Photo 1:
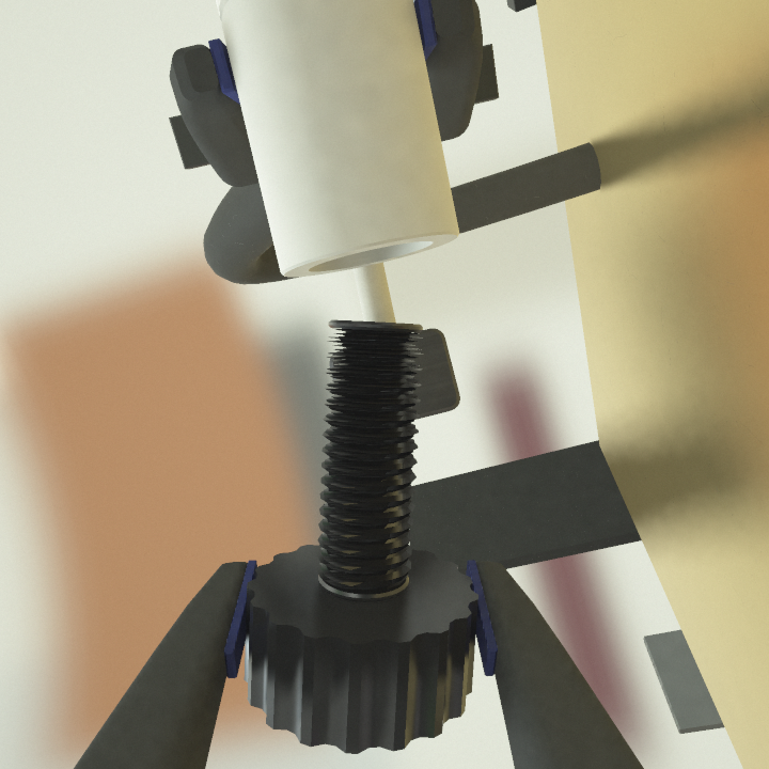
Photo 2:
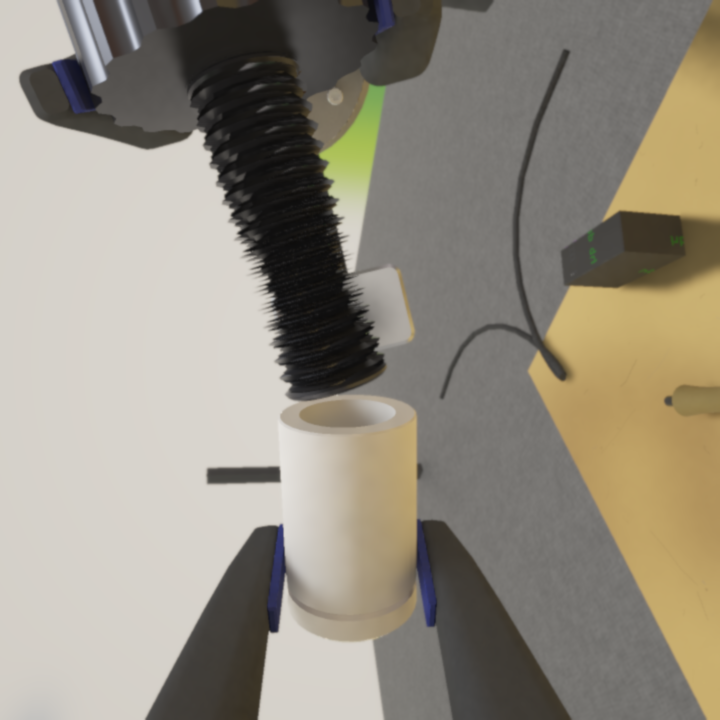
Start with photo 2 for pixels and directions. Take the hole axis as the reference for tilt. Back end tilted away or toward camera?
away

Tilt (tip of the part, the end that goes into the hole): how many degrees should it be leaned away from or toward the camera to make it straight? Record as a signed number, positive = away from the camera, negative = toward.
2°

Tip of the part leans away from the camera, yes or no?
No

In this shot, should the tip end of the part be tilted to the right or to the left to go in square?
It should be tilted to the left.

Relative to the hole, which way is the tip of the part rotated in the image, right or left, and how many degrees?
Right, 15 degrees

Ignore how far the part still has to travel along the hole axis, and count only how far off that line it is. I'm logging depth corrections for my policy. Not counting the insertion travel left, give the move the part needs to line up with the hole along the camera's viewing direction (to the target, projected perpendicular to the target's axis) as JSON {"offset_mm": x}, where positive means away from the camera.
{"offset_mm": 18}

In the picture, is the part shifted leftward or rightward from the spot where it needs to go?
It's shifted leftward.
